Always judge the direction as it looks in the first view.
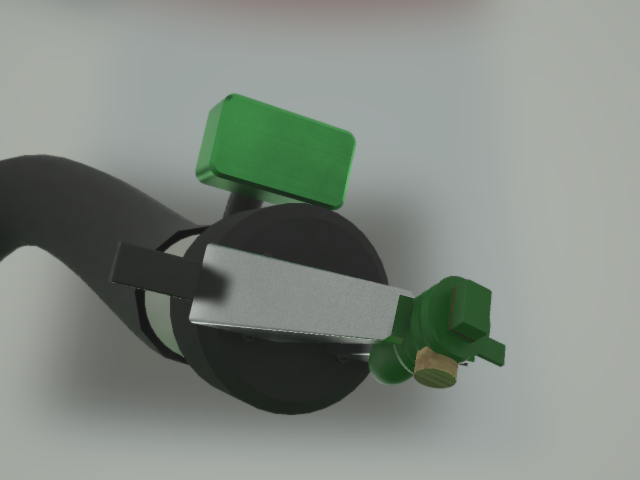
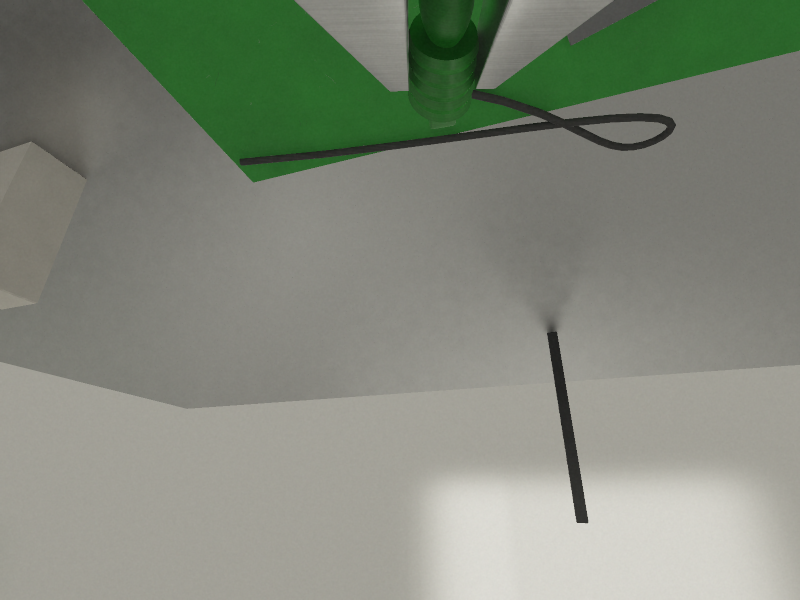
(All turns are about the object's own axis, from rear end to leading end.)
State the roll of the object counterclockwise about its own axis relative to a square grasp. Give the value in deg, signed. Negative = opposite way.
-11

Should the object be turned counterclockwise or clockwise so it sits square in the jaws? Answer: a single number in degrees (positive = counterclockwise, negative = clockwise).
+11
